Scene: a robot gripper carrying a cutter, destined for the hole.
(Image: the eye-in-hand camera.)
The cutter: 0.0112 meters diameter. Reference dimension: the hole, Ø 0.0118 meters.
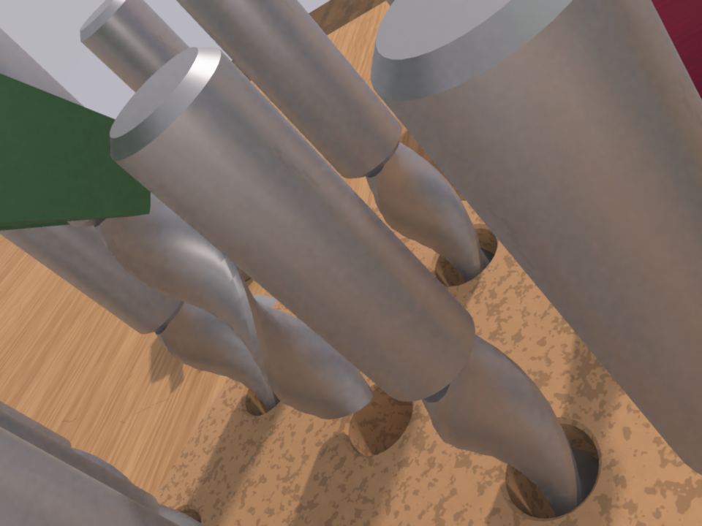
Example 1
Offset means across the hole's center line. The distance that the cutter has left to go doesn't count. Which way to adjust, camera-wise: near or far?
Near.
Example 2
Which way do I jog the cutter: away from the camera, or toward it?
toward
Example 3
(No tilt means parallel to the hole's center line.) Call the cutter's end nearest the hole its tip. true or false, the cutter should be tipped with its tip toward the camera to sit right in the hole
false
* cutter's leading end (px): (344, 403)
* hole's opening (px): (377, 417)
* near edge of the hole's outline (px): (399, 434)
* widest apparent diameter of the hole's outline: 80 px
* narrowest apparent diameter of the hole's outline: 52 px
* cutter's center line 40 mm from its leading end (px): (141, 223)
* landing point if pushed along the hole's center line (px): (360, 416)
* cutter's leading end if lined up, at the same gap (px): (361, 403)
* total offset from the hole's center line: 3 mm
